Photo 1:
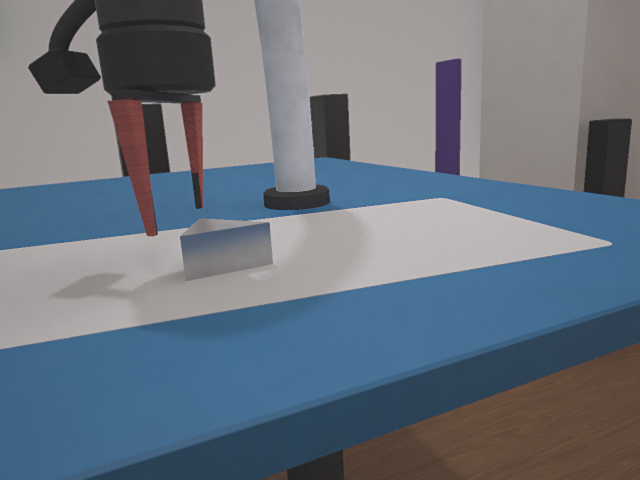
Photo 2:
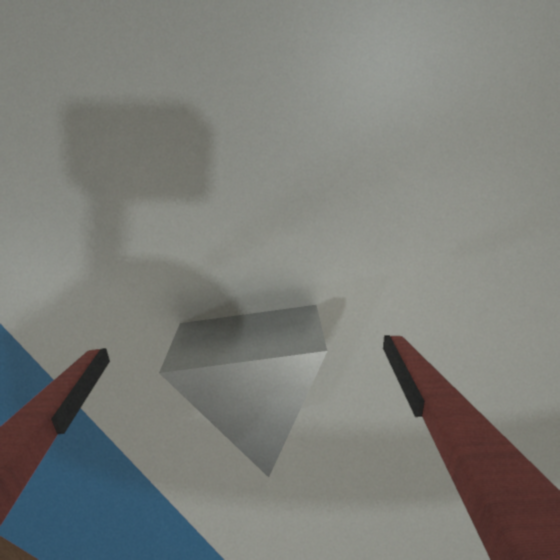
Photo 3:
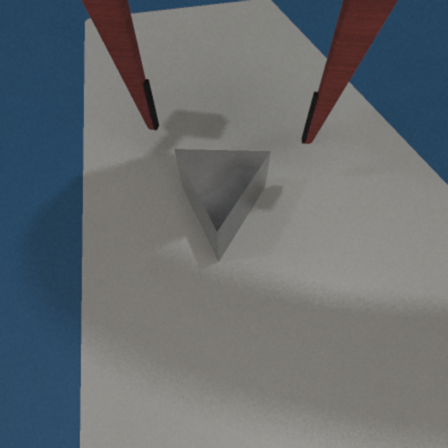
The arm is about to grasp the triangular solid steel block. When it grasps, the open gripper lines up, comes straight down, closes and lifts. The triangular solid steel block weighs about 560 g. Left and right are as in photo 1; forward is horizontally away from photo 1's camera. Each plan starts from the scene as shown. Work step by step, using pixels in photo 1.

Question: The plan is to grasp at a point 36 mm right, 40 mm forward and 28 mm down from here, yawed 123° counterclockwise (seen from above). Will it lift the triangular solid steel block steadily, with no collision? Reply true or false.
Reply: Open fingertips: [182, 247] and [283, 230]
Their height above the table: 13 mm
Way in: clear.
The fingers overlap it by 23 mm from their tips.
They only catch its edge, so the first finger pushes it aside.
Answer: false

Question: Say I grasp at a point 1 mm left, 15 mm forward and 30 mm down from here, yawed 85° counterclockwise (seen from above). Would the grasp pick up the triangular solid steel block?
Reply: Open fingertips: [136, 251] and [240, 251]
Their height above the table: 10 mm
Way in: a finger hits the triangular solid steel block at [240, 220].
Answer: No.

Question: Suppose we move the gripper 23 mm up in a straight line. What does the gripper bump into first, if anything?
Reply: Path of the gripper's tip: [179, 220] to [175, 191]
Height above the table: 40 mm to 64 mm
Nothing is in the way.
Answer: Nothing
